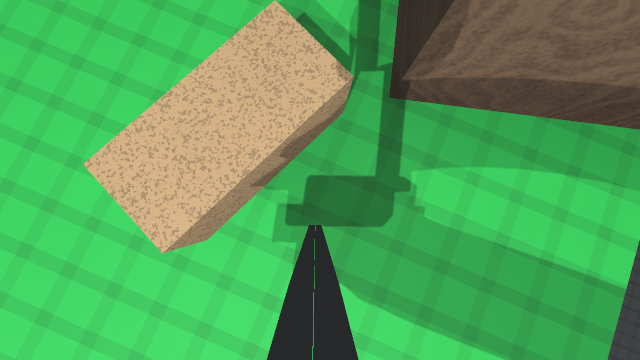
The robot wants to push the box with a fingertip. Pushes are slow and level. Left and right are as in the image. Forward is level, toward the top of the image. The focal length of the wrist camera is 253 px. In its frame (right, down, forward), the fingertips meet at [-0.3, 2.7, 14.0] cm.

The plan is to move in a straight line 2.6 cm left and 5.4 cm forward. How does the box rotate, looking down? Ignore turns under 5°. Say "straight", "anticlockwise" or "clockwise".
anticlockwise
